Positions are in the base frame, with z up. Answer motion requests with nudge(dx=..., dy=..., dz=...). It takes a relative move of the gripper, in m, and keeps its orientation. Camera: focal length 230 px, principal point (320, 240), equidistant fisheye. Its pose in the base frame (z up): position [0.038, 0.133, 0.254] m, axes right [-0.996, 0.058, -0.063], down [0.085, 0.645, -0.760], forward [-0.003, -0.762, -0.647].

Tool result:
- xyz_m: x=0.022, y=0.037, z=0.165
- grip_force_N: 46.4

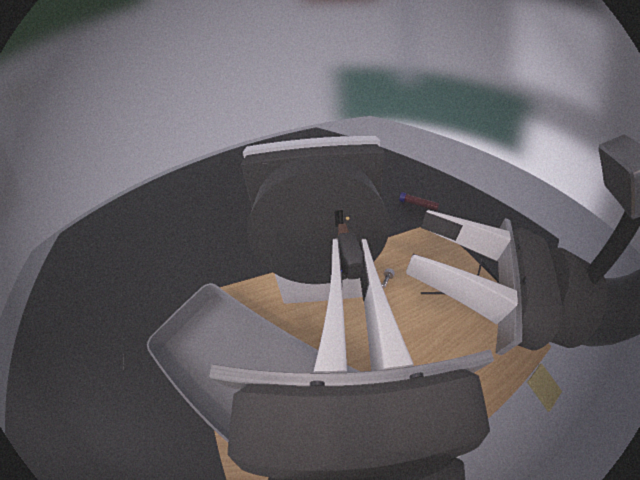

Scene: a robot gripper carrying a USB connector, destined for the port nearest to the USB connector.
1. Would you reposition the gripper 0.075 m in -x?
nudge(dx=-0.075, dy=0.000, dz=0.000)

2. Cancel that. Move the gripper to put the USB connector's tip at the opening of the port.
nudge(dx=0.001, dy=-0.007, dz=0.005)
